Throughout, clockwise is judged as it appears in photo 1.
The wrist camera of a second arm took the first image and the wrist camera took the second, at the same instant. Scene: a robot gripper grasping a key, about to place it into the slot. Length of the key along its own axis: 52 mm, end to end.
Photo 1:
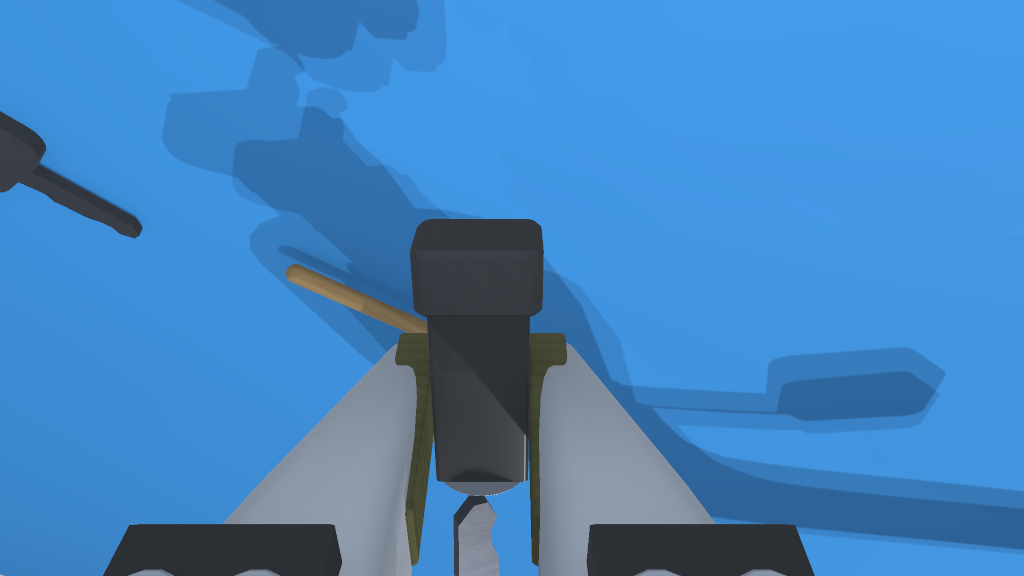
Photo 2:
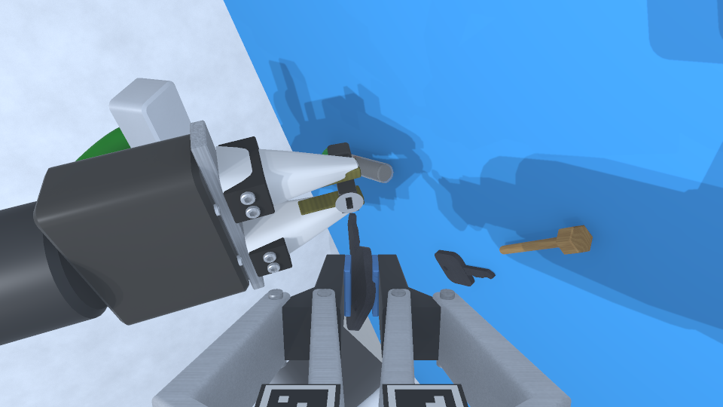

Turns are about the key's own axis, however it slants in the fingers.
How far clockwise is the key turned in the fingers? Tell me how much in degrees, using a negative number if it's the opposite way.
-17

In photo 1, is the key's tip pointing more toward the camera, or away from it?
Toward
